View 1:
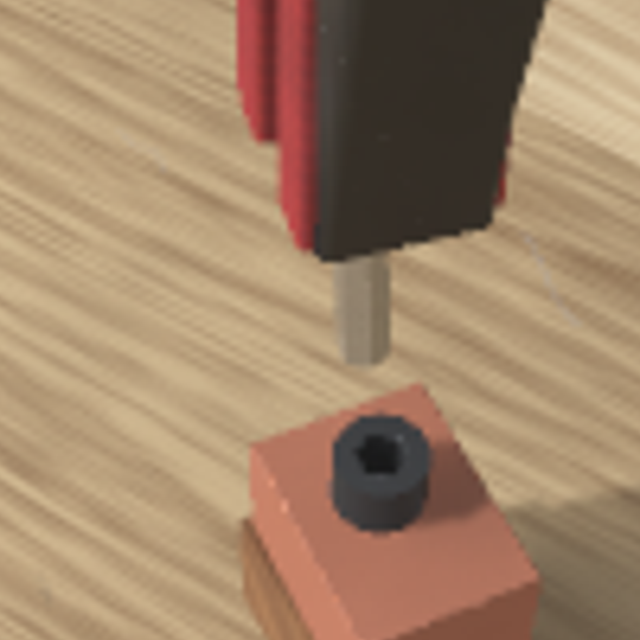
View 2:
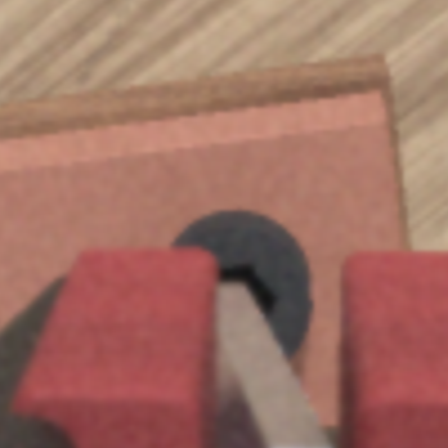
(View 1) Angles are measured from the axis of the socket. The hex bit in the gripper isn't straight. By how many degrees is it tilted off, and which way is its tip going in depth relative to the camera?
4.9°, tip toward the camera

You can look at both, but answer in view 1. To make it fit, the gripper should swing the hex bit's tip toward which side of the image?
Left

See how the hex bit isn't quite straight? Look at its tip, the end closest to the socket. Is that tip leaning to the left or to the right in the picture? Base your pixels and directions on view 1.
Right

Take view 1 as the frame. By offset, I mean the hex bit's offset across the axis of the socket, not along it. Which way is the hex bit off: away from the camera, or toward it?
toward

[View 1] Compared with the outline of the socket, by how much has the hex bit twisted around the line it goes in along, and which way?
Clockwise, 8.0°.

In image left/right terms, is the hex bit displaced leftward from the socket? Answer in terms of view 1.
Yes

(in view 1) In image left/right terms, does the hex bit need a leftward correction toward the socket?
No
